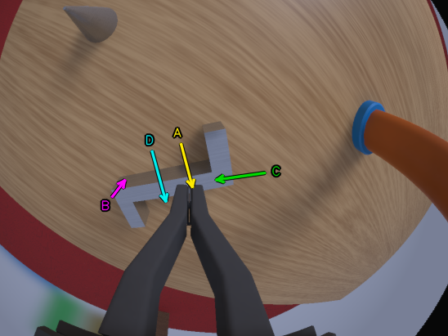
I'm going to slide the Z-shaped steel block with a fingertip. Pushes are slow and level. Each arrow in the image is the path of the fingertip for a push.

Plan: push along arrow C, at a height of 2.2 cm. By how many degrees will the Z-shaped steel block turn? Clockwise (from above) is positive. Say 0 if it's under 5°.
0
